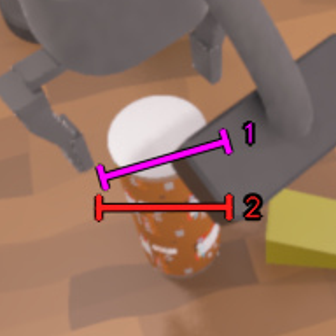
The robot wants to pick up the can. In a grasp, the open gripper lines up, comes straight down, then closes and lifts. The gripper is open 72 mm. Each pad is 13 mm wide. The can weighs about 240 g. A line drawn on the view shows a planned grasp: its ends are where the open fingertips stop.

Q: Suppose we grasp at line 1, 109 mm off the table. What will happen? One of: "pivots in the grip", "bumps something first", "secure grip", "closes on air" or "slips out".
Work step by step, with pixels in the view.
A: Open fingertips: (102, 177) and (225, 141)
Way in: clear.
The fingers overlap it by 25 mm from their tips.
Width at the pads: 52 mm
Once gripped, the pads press on it head-on.
Weight: about 240 g
Center of mass: (171, 195), 1 mm horizontally from the middle of where it's gripped
The pads can hold that.
Answer: secure grip
